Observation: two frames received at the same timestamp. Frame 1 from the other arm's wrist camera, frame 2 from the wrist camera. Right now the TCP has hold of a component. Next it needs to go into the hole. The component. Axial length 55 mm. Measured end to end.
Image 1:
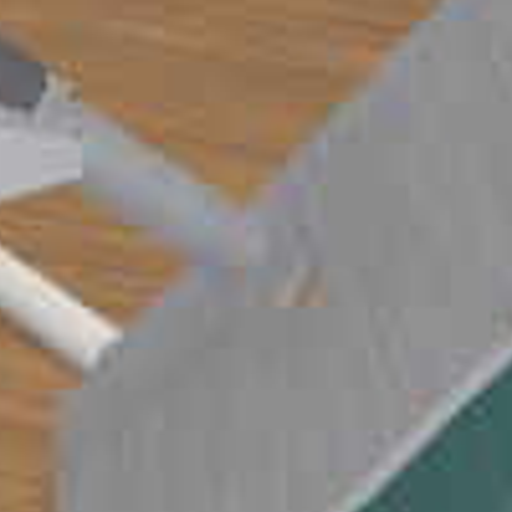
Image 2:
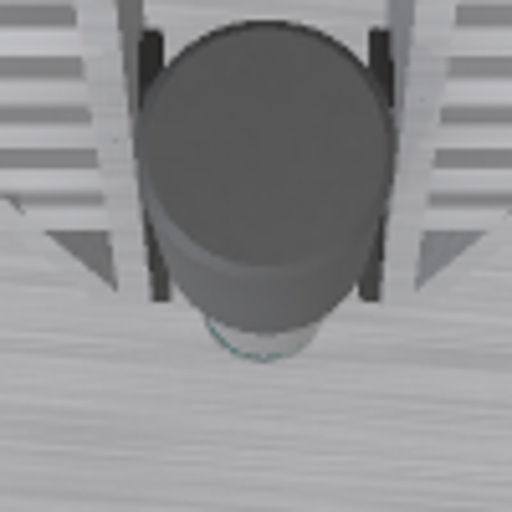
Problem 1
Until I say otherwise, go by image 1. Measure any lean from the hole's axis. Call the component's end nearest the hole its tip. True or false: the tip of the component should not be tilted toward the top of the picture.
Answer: True
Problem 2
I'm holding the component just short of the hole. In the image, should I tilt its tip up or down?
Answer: Down
